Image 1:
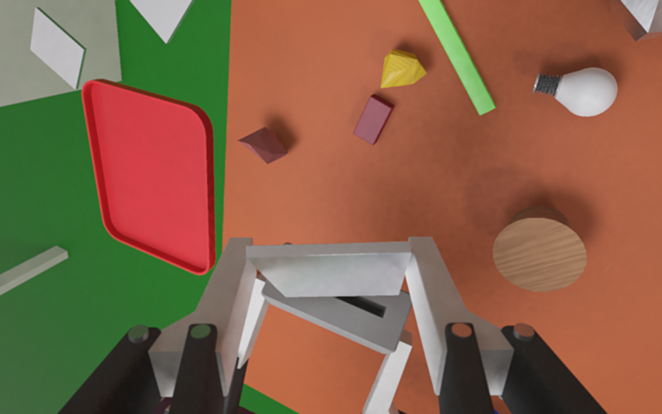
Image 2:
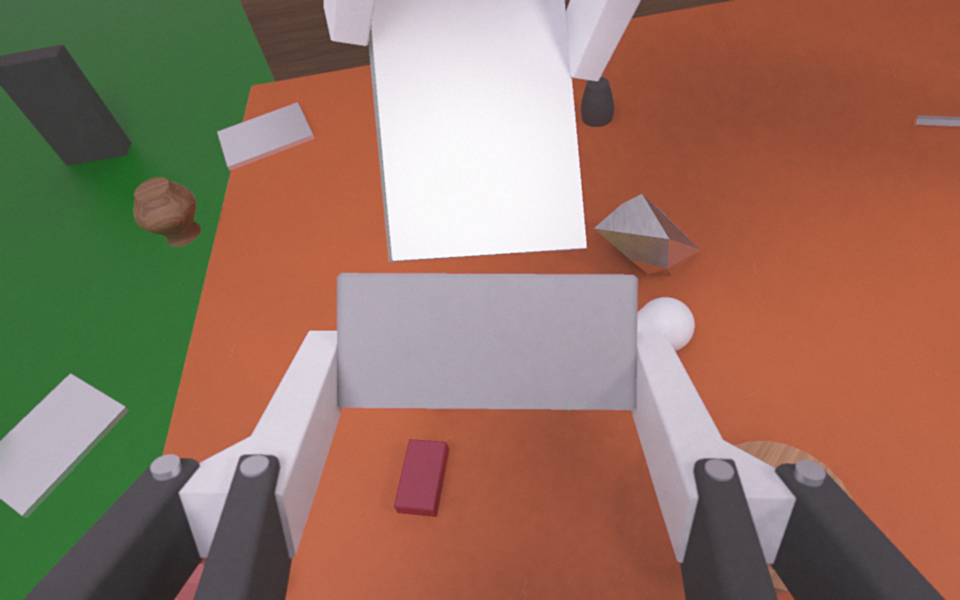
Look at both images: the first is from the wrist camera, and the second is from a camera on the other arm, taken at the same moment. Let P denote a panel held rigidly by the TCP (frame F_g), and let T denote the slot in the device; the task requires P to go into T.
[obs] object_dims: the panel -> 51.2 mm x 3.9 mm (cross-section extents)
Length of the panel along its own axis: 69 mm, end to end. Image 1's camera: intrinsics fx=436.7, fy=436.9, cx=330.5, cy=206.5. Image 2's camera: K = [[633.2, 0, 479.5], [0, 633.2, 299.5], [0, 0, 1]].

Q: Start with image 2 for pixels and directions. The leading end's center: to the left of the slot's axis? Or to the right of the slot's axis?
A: Right
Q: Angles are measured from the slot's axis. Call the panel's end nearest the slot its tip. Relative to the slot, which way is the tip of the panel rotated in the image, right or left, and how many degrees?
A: Right, 6 degrees
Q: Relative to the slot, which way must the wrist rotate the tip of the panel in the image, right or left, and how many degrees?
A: Left, 6 degrees
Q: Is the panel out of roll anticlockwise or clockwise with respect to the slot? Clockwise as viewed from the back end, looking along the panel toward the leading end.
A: Anticlockwise
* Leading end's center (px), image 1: [341, 291]
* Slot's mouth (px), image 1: [331, 290]
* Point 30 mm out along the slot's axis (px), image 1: [331, 278]
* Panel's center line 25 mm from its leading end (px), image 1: [337, 279]
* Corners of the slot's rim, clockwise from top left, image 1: [283, 262], [386, 307], [382, 318], [278, 273]
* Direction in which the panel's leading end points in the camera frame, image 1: [0.09, 0.37, 0.92]
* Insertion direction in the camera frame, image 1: [0.00, 0.33, 0.94]
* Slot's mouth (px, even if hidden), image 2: [473, 275]
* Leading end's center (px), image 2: [492, 254]
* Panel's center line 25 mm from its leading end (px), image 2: [483, 152]
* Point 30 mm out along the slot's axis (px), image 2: [474, 151]
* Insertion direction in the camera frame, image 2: [-0.01, 1.00, 0.02]
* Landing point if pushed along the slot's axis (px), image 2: [492, 275]
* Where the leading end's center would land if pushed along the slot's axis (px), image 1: [341, 293]
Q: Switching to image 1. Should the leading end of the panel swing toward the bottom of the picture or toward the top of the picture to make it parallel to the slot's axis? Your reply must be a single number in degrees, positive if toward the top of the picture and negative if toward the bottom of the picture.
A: 3
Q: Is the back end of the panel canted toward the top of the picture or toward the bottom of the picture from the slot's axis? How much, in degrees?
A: 3° up
